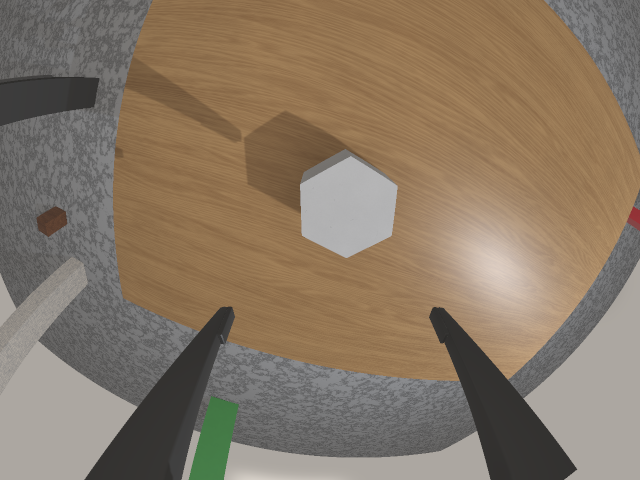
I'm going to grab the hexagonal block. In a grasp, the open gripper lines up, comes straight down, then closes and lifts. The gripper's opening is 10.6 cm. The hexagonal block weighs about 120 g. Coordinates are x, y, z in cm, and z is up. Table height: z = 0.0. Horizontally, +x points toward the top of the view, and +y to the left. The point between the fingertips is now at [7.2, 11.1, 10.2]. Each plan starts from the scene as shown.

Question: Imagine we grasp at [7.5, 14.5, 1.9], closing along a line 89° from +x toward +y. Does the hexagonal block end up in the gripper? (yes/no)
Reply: no

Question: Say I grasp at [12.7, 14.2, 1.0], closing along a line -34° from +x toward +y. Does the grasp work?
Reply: No

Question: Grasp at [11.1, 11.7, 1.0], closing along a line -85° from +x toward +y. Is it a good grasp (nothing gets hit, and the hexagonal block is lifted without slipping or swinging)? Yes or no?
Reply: Yes

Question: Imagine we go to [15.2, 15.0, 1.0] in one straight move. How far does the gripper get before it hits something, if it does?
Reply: About 9.1 cm

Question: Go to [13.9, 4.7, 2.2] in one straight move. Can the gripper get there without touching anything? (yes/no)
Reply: no

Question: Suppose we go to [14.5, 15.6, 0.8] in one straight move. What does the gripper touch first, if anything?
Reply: The hexagonal block
